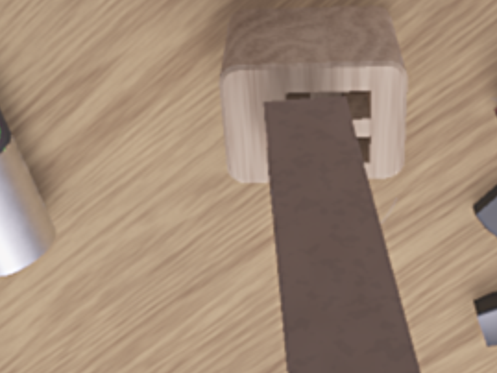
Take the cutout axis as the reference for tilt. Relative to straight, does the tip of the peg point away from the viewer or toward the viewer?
toward
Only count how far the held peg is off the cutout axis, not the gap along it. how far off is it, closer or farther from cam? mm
closer, 3.8 mm
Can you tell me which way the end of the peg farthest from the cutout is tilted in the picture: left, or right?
Right
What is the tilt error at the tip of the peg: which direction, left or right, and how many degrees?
Left, 4.1°
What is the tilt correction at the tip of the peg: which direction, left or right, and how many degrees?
Right, 4.1°
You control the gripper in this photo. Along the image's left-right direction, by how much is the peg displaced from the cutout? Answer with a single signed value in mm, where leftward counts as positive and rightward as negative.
+5.4 mm
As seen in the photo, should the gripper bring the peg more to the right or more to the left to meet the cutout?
It should bring it more to the right.
